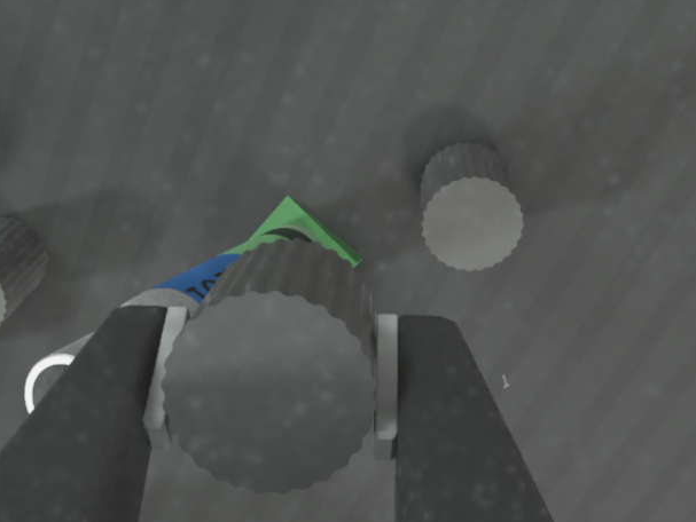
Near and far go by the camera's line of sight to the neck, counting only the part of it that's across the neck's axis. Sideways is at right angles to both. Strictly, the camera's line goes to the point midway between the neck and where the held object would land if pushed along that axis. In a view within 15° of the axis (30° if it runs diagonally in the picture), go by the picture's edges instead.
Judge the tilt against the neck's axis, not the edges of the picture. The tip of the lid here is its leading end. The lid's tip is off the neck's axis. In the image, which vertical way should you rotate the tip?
Down
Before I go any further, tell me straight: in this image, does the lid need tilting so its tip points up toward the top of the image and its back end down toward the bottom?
No
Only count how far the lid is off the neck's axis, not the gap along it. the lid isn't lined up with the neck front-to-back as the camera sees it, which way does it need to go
back, away from the camera
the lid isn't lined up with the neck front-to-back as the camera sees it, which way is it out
forward, toward the camera
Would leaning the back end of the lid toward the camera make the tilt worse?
Yes
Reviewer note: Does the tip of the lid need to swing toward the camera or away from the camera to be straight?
The tip needs to swing 11° toward the camera.
